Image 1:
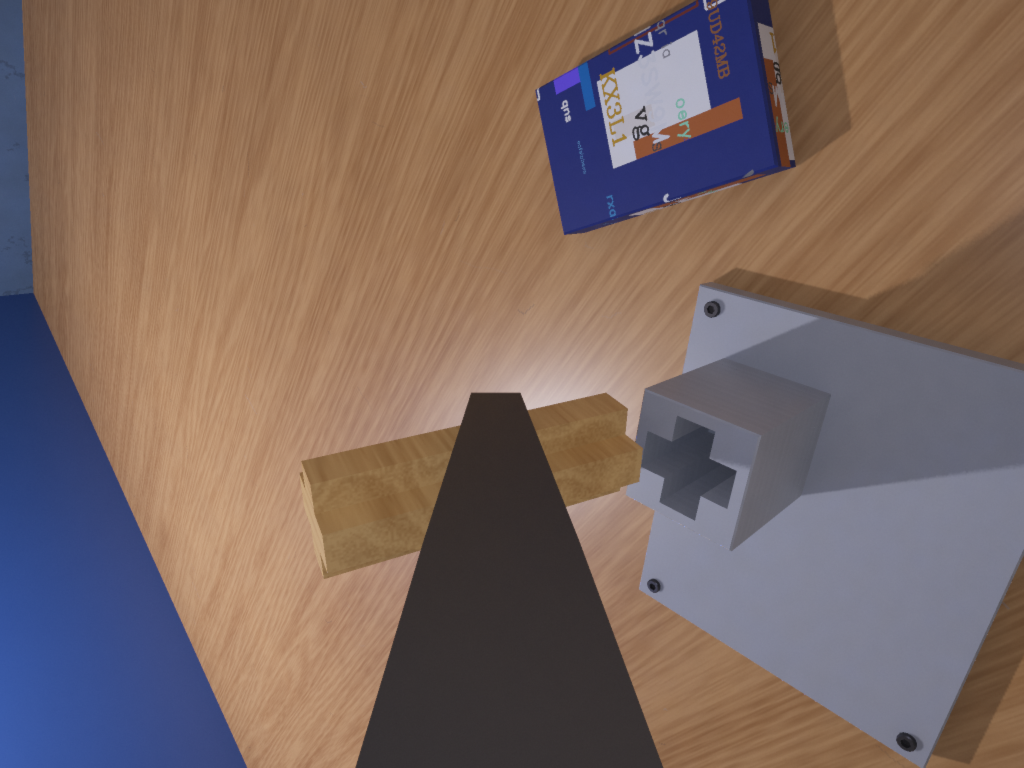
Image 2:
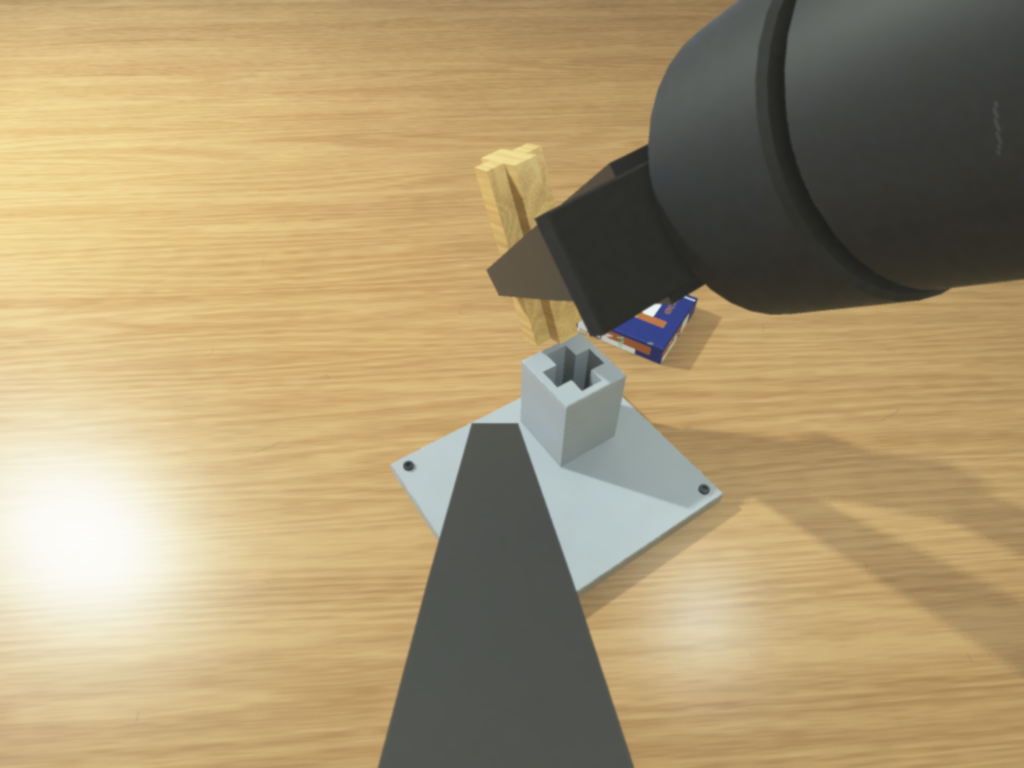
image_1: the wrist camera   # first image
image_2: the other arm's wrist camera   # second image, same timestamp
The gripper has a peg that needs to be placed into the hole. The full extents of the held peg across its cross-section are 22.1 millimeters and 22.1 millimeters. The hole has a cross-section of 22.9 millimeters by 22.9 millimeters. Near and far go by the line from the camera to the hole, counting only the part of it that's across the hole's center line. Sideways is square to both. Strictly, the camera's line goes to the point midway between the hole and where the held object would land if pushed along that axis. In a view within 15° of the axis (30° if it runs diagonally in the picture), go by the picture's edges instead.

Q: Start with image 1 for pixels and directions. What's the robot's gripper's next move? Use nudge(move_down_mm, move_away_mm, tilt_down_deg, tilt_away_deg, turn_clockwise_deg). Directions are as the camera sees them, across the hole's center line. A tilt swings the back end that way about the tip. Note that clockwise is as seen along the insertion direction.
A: nudge(12.9, -10.1, 9, -17, 0)
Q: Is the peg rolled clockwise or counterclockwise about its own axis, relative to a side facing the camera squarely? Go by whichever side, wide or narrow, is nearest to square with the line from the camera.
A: Clockwise
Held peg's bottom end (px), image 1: (613, 442)
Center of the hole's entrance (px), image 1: (686, 468)
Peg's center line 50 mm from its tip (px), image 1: (408, 495)
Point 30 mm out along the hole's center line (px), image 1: (605, 514)
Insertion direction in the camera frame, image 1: [0.70, -0.21, 0.68]
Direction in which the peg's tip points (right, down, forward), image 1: [0.90, -0.18, 0.40]
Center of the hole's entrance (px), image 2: (573, 367)
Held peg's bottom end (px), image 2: (553, 329)
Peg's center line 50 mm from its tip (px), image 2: (521, 210)
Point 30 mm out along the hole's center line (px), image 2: (579, 308)
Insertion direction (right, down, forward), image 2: [0.00, 0.67, 0.74]
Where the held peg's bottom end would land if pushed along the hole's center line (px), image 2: (552, 341)
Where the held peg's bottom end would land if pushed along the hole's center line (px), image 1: (629, 434)
